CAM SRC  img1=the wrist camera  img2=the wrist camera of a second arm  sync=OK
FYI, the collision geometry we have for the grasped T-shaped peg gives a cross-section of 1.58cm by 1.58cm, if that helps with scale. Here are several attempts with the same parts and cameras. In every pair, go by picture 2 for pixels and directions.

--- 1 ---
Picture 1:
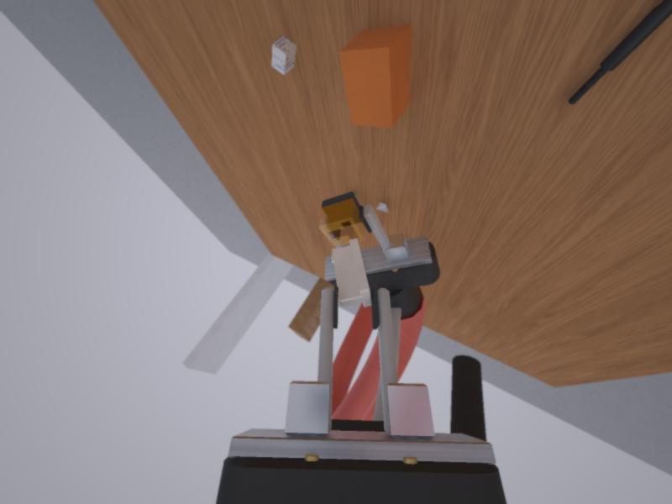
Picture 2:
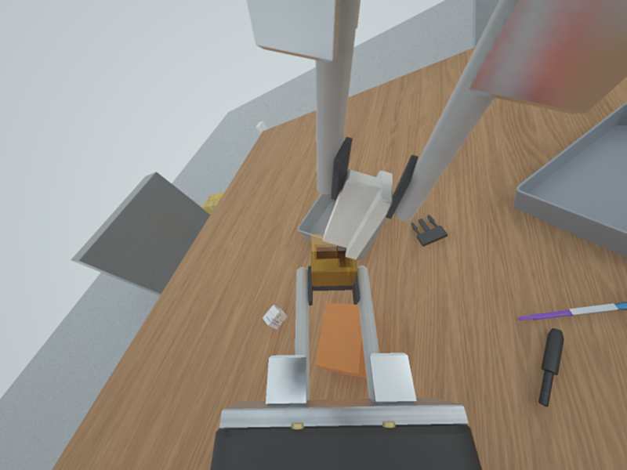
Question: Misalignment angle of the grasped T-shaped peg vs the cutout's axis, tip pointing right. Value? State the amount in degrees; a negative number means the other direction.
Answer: -12

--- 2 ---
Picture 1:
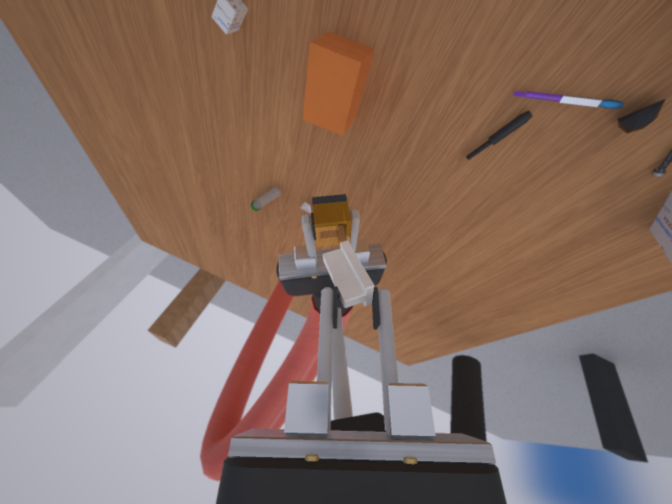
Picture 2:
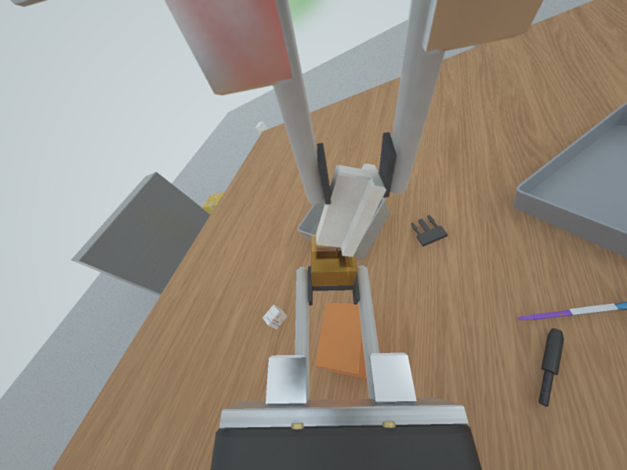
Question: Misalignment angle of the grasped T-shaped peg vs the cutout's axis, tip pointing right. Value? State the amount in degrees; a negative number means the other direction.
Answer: -11

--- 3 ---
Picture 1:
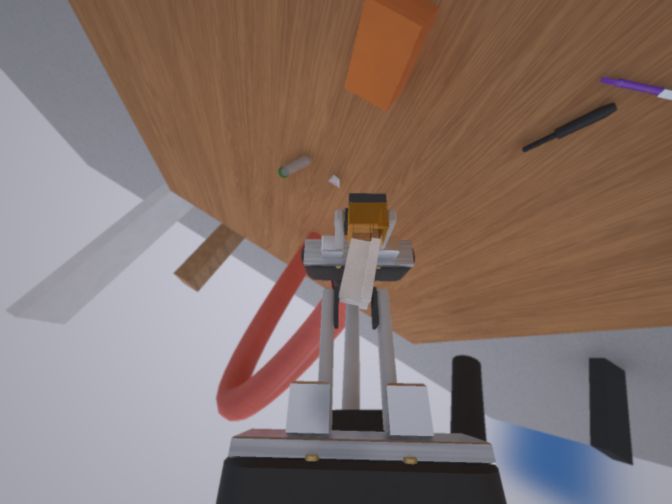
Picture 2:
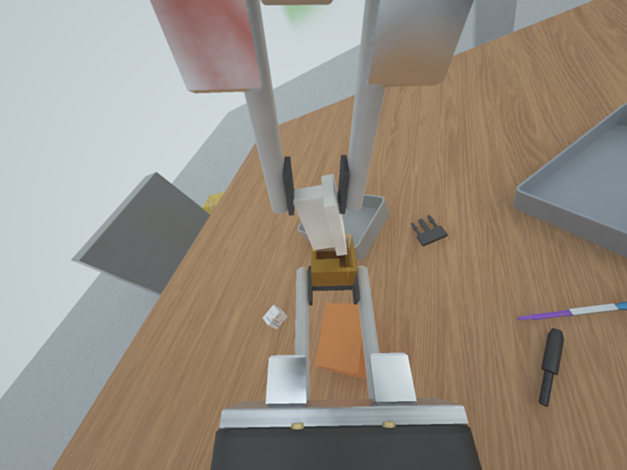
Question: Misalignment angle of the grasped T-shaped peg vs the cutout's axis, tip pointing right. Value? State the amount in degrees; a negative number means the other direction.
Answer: 11

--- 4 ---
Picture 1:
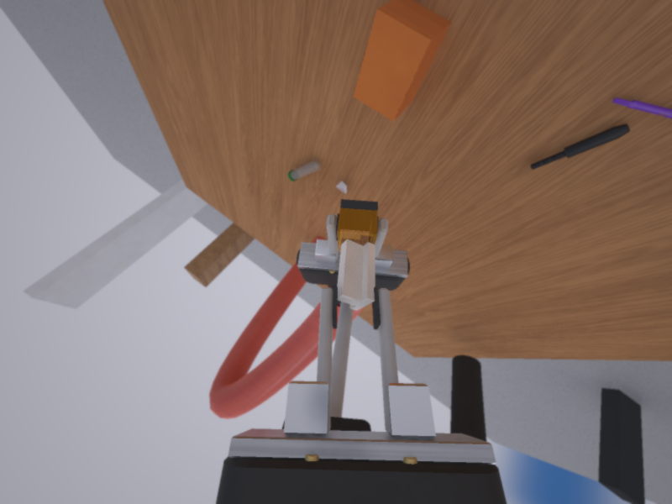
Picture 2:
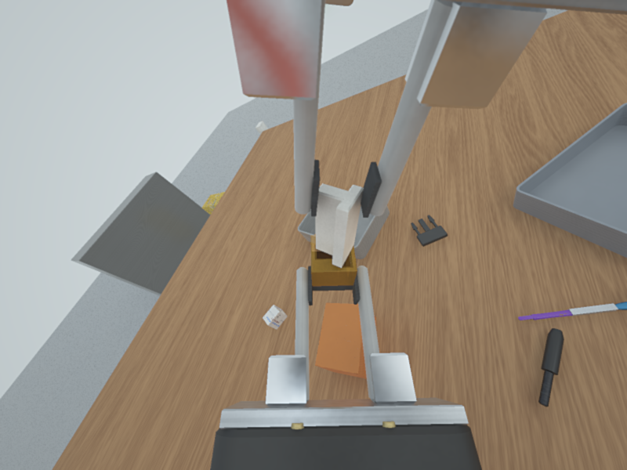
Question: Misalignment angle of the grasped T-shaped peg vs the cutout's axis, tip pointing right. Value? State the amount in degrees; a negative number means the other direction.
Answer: 0

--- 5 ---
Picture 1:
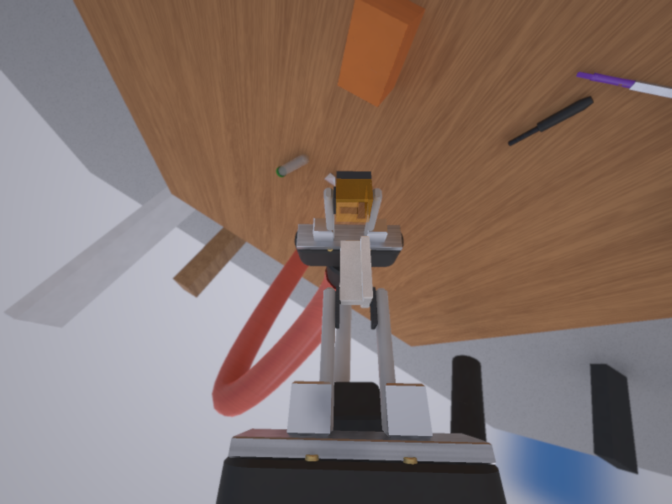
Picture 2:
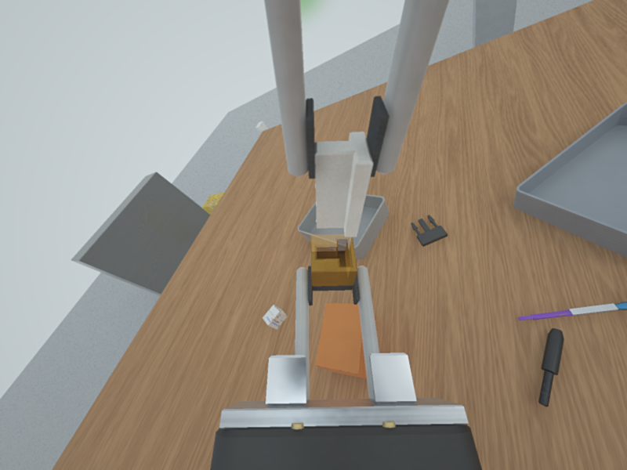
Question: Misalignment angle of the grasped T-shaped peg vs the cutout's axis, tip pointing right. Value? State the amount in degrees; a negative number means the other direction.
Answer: 0

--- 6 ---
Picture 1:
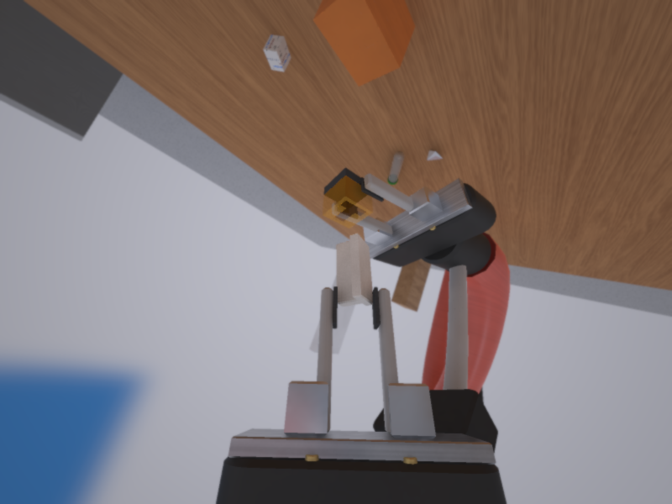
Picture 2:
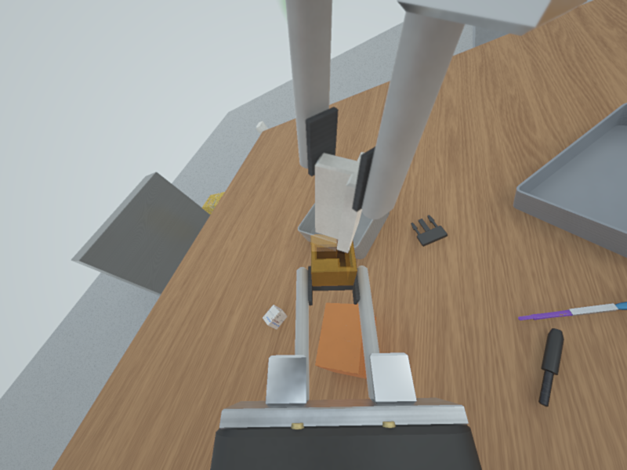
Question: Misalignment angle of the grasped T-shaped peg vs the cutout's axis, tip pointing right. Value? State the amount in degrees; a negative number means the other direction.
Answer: -1
